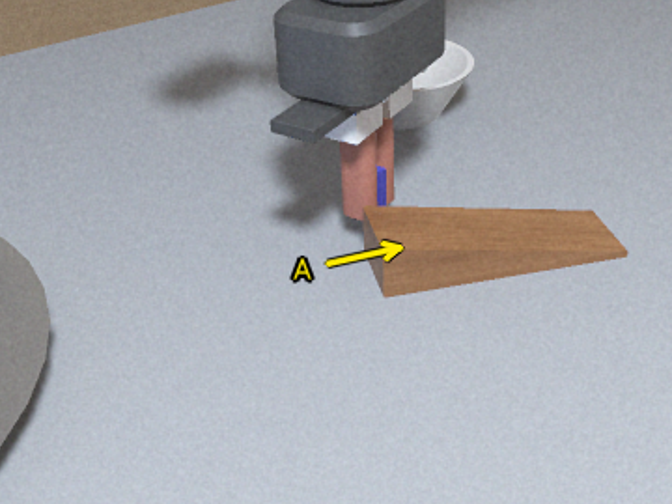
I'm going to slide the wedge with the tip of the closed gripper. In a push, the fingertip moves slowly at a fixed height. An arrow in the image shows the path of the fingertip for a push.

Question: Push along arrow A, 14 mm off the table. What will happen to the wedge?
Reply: It slides along with almost no turn.

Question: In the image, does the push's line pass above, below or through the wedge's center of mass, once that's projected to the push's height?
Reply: Through it

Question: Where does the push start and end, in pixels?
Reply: From (328, 263) to (399, 247)
